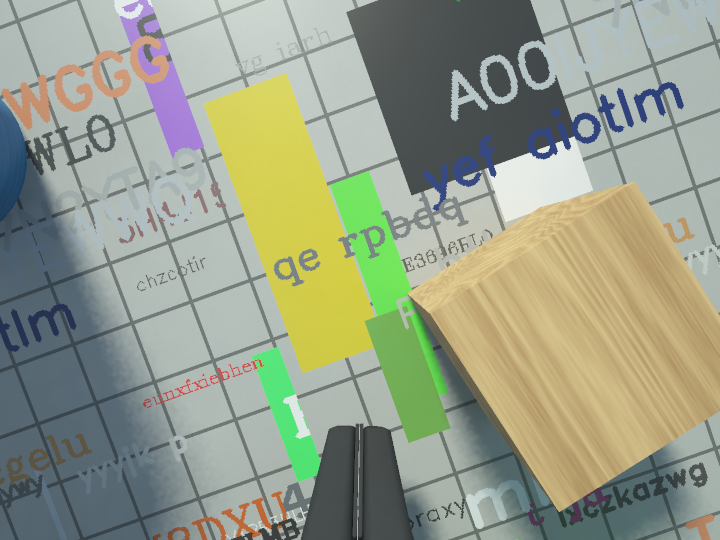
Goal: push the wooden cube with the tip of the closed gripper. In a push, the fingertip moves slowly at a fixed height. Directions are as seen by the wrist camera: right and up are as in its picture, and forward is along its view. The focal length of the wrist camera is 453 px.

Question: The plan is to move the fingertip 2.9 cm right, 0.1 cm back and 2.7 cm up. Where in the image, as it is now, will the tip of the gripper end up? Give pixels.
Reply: (481, 322)

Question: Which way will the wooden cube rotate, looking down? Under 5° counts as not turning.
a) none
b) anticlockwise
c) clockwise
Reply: c

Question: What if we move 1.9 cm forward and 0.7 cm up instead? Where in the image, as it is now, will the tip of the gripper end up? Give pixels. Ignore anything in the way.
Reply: (359, 385)
